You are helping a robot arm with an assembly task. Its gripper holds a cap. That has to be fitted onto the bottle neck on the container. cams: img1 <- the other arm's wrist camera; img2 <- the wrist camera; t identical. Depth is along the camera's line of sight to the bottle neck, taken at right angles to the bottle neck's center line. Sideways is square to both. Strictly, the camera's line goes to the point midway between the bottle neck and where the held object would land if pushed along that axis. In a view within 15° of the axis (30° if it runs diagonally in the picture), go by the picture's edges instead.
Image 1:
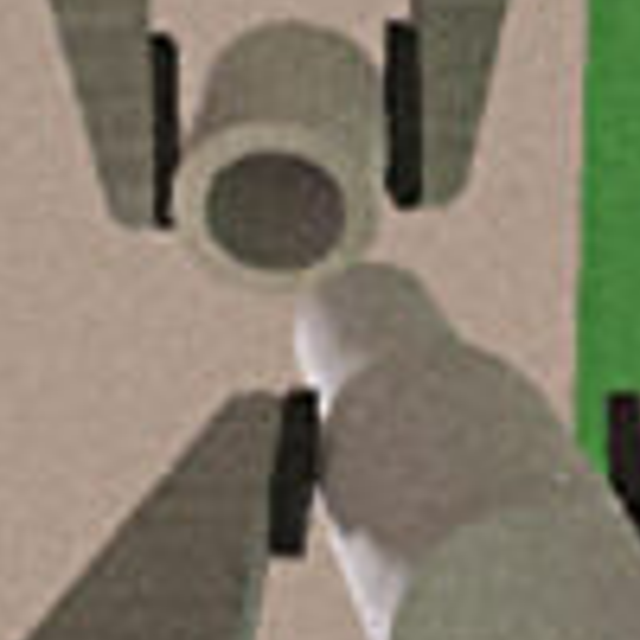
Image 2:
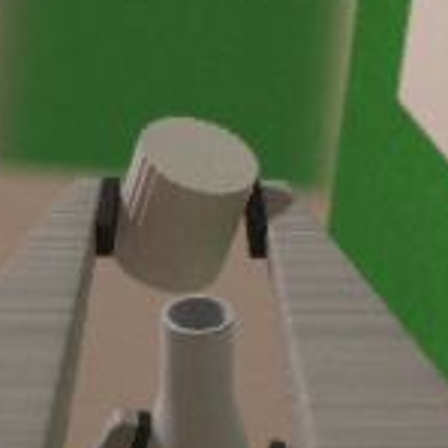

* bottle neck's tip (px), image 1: [367, 330]
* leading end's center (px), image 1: [275, 212]
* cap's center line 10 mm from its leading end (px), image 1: [285, 156]
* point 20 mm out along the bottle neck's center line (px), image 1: [324, 250]
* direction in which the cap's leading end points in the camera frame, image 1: [-0.04, 0.47, -0.88]
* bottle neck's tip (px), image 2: [197, 313]
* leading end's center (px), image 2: [165, 251]
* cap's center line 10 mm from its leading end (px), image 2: [182, 203]
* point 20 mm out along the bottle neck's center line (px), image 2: [199, 205]
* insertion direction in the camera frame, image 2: [-0.01, 0.97, 0.26]
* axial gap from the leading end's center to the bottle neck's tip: 14.8 mm
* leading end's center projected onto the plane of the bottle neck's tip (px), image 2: [165, 332]
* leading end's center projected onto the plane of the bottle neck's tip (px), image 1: [303, 269]
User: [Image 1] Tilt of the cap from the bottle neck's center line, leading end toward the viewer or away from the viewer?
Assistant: away
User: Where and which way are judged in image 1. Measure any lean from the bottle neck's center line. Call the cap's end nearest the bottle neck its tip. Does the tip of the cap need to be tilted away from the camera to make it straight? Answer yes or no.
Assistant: no
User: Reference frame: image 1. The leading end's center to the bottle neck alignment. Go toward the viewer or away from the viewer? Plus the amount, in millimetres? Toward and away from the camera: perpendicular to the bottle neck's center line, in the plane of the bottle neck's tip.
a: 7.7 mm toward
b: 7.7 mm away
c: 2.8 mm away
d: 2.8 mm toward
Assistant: b
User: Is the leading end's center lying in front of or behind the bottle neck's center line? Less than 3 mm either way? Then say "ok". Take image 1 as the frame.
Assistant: in front
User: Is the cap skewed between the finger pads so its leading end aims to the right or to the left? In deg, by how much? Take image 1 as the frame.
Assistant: 15° left
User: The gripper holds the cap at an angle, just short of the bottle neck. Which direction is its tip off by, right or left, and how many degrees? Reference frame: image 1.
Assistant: Left, 19 degrees
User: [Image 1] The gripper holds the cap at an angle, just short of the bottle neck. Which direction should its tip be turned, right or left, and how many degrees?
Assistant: Right, 19 degrees
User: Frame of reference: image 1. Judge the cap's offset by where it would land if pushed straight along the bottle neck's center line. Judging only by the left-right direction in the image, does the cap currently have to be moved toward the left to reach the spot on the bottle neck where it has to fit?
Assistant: No
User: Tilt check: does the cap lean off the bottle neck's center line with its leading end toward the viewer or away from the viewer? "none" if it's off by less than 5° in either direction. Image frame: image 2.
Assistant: away
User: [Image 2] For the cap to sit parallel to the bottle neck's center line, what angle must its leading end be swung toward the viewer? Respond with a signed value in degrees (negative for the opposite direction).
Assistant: 13
